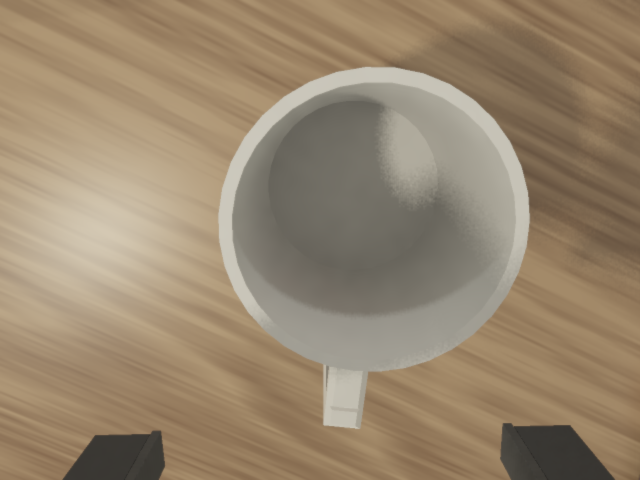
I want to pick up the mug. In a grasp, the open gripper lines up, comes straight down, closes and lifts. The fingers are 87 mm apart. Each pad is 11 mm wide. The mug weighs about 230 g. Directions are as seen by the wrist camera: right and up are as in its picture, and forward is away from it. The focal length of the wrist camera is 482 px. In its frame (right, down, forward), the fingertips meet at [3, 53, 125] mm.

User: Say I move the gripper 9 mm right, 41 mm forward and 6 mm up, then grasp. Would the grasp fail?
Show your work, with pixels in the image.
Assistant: Open fingertips: [229, 377] and [482, 371]
Their height above the table: 64 mm
Way in: clear.
The fingers overlap it by 15 mm from their tips.
Width at the pads: 12 mm
Once gripped, the pads press on it head-on.
Weight: about 230 g
Center of mass: [356, 216], 53 mm horizontally from the middle of where it's gripped
The pads can hold that.
Answer: No
